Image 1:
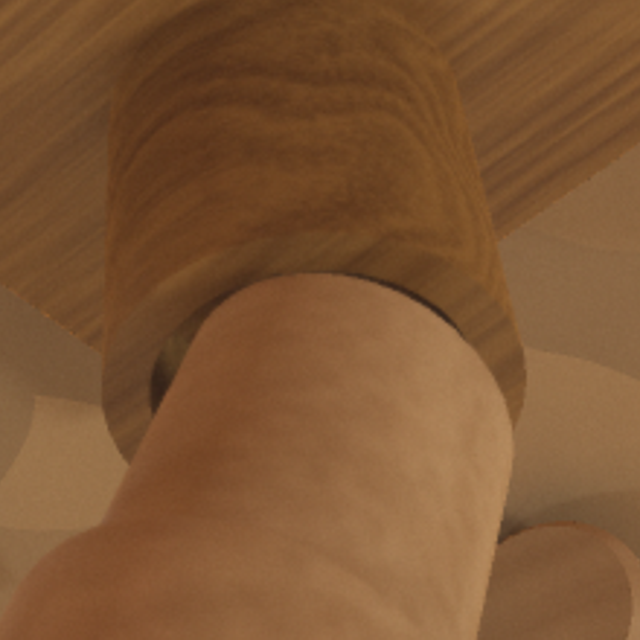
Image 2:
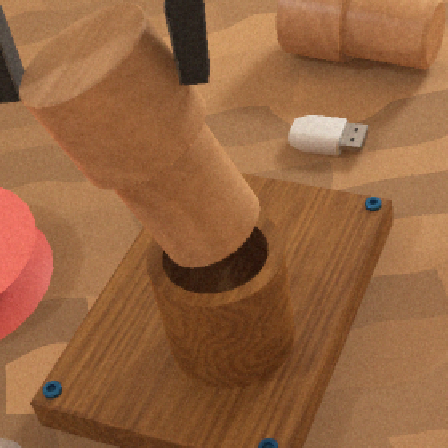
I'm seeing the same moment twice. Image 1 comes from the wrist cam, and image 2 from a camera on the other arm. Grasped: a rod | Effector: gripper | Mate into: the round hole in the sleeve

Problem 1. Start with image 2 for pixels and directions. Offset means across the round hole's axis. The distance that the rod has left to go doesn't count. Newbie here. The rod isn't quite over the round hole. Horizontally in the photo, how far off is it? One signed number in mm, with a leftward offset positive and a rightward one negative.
-2 mm
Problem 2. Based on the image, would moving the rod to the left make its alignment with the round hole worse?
No
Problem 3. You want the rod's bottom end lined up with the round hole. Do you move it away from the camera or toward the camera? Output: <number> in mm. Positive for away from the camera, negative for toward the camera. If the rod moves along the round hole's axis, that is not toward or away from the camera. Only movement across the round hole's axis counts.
-4
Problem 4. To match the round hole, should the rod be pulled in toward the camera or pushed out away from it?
Pulled in
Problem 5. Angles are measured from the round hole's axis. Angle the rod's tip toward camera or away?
away
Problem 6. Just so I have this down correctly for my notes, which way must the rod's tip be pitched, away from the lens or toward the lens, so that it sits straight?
Away
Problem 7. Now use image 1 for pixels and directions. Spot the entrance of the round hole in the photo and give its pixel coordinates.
(313, 393)
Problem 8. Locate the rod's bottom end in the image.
(348, 407)
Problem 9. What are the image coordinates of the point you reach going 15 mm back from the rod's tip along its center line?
(309, 517)
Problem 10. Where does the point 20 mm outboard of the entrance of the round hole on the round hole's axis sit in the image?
(332, 576)
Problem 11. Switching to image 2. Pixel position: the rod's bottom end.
(216, 230)
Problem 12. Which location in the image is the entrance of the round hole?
(215, 253)
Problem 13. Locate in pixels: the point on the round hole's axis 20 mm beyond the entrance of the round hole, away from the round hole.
(204, 203)
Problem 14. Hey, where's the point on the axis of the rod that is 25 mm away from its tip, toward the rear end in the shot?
(171, 171)
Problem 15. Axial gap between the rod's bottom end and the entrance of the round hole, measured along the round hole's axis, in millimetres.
5 mm
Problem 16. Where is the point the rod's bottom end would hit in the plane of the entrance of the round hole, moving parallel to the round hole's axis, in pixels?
(218, 242)
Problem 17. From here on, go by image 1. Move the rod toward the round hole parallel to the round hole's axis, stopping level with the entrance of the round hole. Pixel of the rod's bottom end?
(342, 365)
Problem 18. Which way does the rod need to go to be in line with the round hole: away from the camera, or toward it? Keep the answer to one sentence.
It needs to go away from the camera.
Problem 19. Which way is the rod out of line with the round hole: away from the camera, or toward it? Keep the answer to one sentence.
It is out of line toward the camera.
